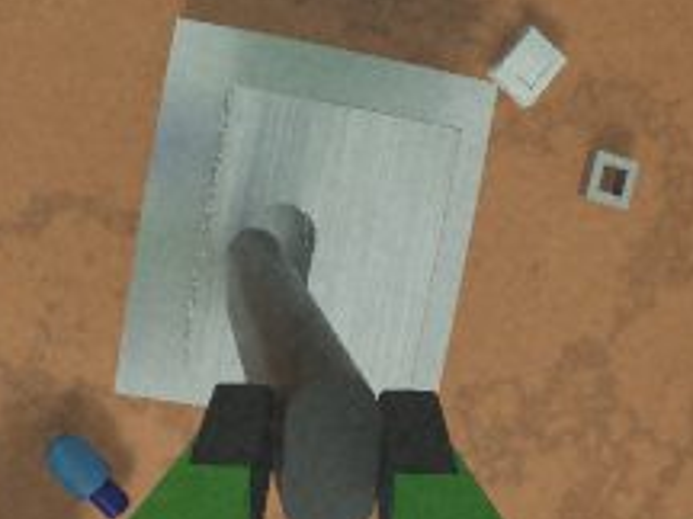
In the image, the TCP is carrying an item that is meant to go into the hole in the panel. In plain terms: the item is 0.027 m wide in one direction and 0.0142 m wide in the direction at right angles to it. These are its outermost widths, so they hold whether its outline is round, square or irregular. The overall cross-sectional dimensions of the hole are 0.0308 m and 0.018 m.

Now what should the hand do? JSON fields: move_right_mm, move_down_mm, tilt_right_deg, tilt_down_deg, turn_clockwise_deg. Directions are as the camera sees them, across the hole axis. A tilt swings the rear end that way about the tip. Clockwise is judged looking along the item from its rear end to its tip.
{"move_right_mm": 7.4, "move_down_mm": -4.0, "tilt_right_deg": -1, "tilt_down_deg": -6, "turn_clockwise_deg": 10}
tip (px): (253, 279)
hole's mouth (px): (278, 260)
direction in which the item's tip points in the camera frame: [-0.17, -0.24, 0.96]
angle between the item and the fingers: 11.0°

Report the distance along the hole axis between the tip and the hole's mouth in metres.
Hard to tell when looking along the axis: probably 0.0000 to 0.0250 m. A look from the side would help.
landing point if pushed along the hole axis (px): (251, 275)
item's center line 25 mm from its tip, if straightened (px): (262, 294)
